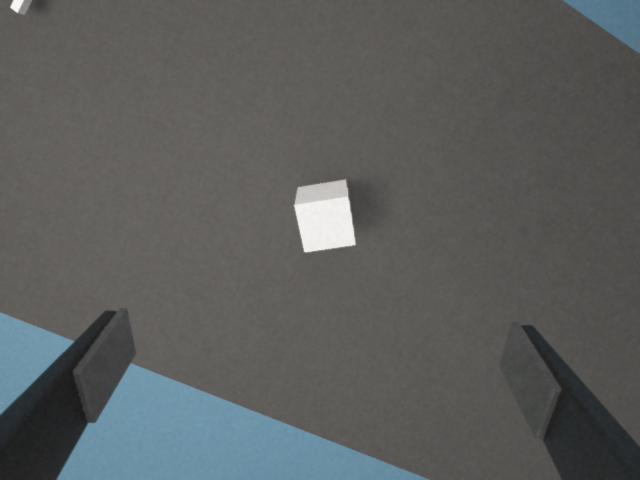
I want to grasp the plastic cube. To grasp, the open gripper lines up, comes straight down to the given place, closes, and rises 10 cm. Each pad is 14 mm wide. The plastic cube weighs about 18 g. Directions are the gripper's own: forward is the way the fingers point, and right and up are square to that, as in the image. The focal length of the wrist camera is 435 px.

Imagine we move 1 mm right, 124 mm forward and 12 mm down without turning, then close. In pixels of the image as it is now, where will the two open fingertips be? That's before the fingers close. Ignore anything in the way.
(235, 199) and (413, 205)

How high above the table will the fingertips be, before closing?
21 mm

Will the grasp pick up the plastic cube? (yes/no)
yes
